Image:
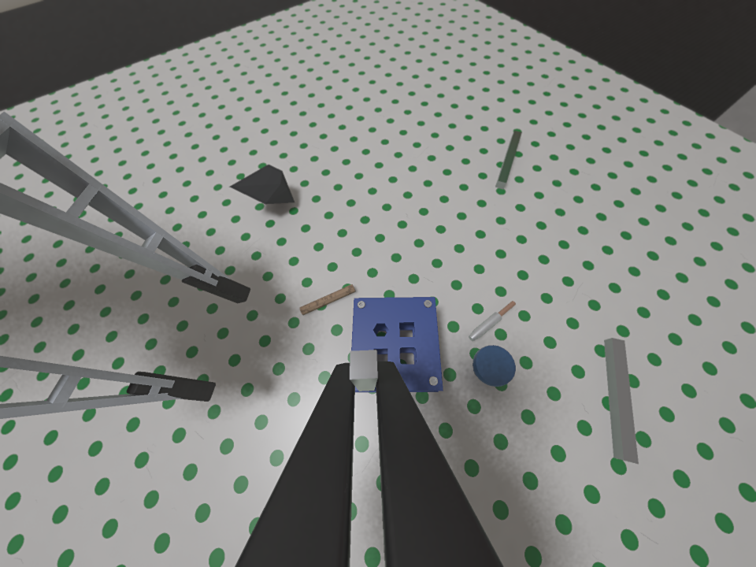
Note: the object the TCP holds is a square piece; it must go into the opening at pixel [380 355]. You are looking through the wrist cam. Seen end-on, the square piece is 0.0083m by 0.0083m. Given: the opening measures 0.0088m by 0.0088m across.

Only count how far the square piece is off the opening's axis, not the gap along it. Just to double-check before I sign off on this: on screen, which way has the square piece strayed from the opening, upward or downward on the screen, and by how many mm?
Downward, 17 mm
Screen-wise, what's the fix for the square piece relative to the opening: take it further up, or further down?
Take it further up on the screen.
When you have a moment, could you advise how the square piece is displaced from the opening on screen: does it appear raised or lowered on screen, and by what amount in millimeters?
Lowered, 17 mm
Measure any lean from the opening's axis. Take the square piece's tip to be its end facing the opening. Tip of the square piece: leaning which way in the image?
Left
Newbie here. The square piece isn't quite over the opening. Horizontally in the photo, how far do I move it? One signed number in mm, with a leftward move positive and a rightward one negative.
-7 mm
